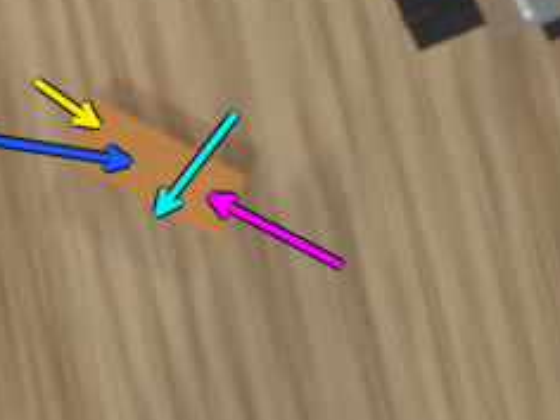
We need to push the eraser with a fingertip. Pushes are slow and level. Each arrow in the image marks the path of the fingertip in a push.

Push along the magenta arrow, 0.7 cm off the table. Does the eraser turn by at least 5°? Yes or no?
No
